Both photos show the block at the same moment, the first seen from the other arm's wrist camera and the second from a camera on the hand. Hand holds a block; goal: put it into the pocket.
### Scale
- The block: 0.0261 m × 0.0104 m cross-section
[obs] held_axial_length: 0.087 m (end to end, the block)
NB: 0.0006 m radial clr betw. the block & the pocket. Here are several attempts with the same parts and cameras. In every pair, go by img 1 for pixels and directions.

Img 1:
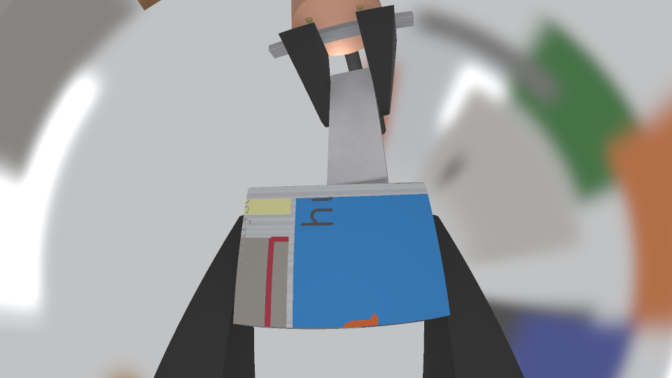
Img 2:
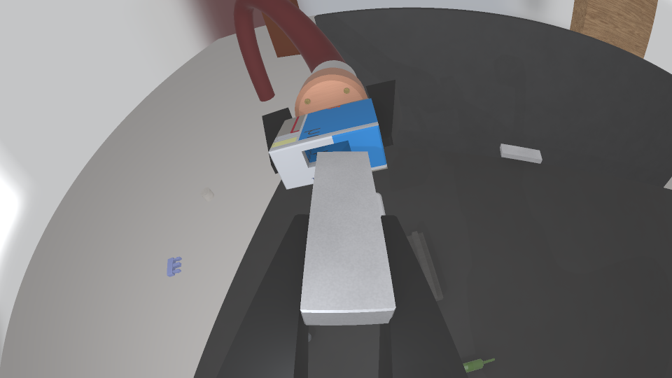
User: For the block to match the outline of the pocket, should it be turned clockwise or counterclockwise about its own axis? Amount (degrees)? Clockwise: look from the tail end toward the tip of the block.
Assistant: counterclockwise, 15 degrees

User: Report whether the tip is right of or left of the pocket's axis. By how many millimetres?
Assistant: right, 9.1 mm

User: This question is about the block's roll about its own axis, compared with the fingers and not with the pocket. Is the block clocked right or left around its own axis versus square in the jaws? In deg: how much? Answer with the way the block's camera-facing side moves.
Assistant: 0 degrees

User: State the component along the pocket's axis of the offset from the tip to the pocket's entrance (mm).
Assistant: 9.6 mm

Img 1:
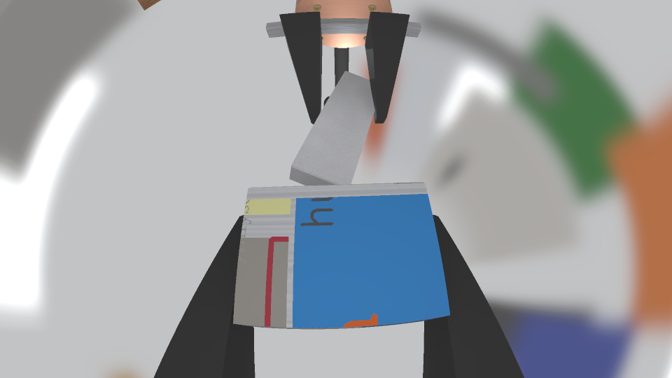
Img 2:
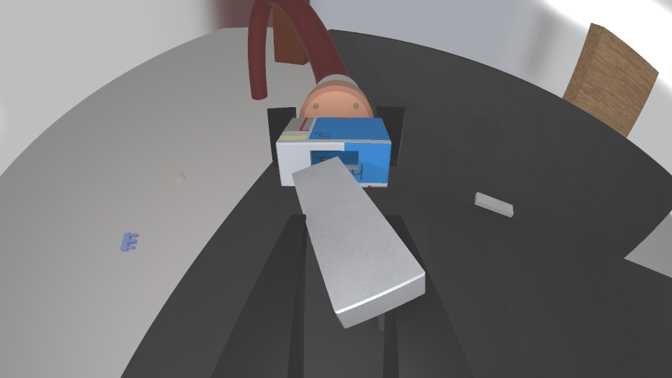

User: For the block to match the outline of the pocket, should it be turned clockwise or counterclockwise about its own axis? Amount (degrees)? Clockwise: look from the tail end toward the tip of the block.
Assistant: clockwise, 14 degrees

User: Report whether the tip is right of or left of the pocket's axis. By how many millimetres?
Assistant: left, 8.8 mm

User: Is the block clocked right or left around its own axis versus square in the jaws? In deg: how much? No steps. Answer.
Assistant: right, 15 degrees

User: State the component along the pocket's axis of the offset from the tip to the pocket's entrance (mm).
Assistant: 10.3 mm

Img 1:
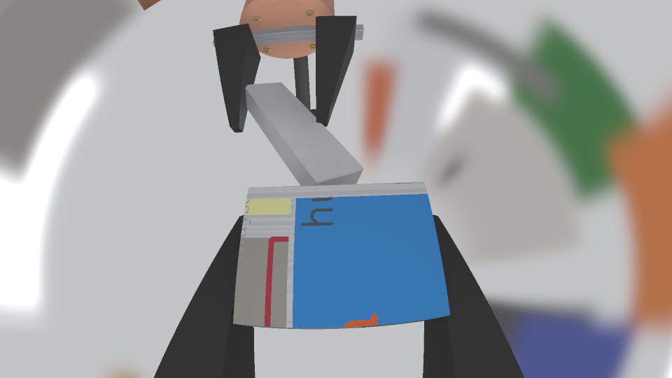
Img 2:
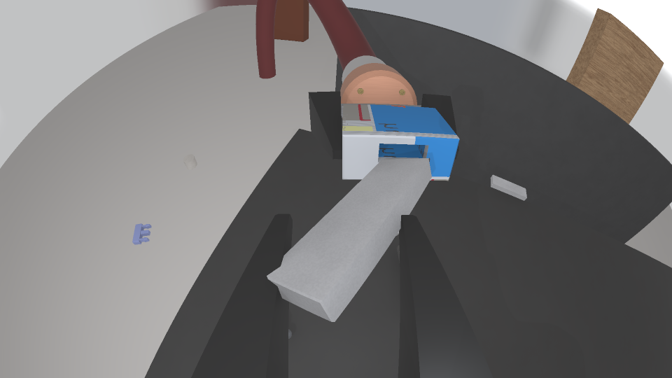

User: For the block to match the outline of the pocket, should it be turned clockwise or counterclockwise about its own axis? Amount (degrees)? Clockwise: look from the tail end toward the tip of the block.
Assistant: clockwise, 21 degrees

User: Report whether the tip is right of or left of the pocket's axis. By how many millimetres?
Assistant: right, 0.3 mm

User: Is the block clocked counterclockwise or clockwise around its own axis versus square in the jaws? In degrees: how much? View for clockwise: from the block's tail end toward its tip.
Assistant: counterclockwise, 21 degrees

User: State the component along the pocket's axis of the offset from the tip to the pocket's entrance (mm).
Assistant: 10.5 mm

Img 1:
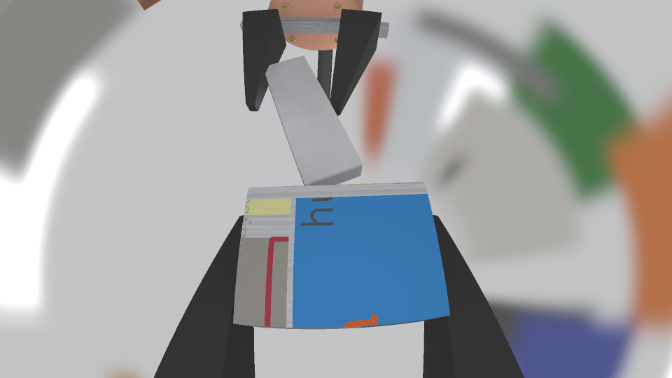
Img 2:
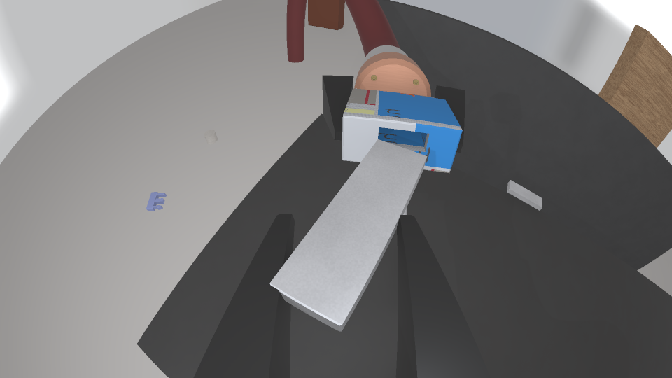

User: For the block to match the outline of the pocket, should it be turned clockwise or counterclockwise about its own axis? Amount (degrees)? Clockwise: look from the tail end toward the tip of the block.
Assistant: counterclockwise, 1 degree

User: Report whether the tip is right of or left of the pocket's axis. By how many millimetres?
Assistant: left, 1.3 mm

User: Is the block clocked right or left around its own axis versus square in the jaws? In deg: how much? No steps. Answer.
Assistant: left, 1 degree

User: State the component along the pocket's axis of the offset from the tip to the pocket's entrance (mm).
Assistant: 12.2 mm
